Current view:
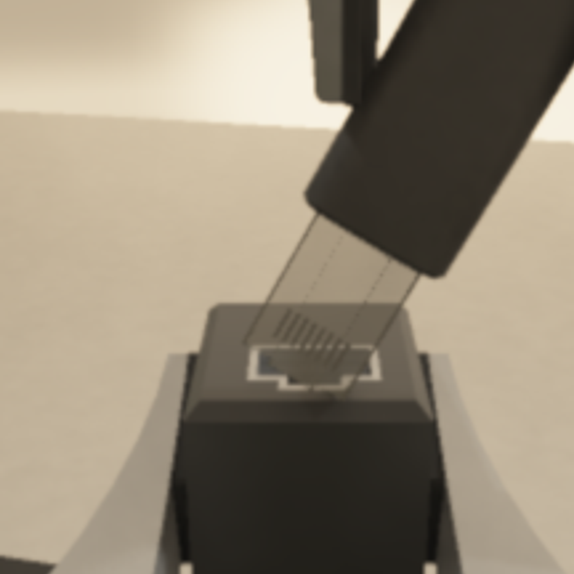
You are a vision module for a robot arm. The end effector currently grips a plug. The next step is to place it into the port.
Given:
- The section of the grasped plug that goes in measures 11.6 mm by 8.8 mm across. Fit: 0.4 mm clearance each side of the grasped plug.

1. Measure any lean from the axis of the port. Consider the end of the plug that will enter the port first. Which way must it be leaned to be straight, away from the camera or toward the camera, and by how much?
Away from the camera, 7.3°
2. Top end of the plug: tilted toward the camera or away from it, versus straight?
Away
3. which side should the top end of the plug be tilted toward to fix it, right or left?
left
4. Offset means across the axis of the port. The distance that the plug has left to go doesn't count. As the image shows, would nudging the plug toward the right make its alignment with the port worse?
No
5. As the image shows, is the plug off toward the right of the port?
No
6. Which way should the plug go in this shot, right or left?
It should go right.
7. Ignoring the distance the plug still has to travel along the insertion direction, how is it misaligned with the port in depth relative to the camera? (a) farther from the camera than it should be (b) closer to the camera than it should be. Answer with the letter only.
b
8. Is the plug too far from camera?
No
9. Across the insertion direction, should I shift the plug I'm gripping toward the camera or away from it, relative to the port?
I should shift it away from the camera.
